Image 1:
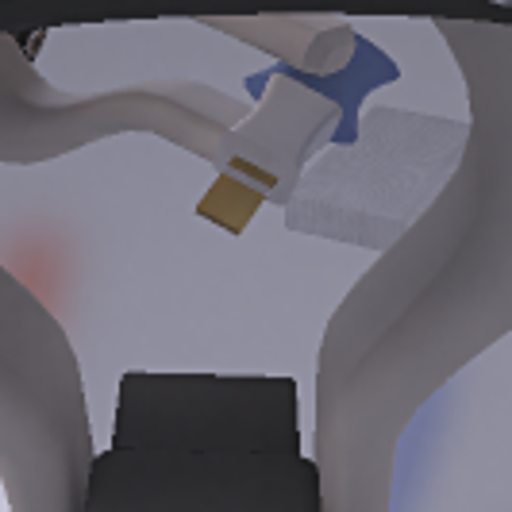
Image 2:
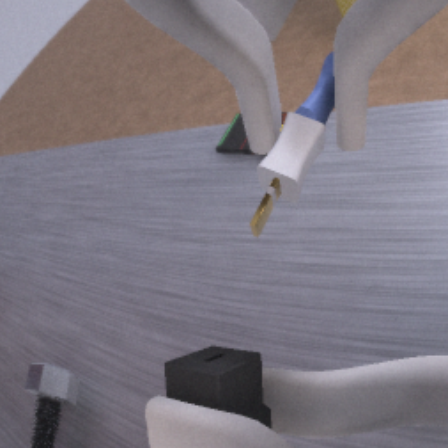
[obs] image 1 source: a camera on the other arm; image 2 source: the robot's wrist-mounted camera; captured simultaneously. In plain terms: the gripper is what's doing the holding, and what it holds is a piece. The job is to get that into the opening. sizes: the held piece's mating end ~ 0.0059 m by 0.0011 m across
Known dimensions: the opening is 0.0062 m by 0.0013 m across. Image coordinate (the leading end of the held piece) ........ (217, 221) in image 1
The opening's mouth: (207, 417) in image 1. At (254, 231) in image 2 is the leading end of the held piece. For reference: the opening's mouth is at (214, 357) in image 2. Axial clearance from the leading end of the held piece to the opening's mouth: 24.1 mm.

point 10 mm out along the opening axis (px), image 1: (210, 355)
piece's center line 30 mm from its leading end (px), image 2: (319, 106)
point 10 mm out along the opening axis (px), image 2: (213, 306)
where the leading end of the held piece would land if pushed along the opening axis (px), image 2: (255, 363)
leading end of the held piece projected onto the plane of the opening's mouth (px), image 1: (211, 350)
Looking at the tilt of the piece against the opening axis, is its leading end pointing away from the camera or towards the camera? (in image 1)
away
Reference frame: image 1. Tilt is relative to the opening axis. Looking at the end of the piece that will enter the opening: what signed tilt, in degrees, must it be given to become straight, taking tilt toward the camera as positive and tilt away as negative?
17°
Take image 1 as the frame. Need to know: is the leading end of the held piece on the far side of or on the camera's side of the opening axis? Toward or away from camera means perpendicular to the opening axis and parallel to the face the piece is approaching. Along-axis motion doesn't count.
camera's side
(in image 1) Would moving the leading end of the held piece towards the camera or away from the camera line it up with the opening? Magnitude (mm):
away, 8 mm
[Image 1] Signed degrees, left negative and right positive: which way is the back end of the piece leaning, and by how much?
+25°
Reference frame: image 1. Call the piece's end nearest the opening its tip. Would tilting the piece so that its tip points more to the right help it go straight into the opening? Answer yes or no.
yes
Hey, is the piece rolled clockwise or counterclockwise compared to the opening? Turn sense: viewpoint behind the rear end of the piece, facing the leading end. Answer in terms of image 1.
counterclockwise
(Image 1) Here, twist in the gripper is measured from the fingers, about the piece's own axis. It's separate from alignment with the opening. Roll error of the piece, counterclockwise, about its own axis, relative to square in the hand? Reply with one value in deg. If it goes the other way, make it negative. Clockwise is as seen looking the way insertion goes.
5
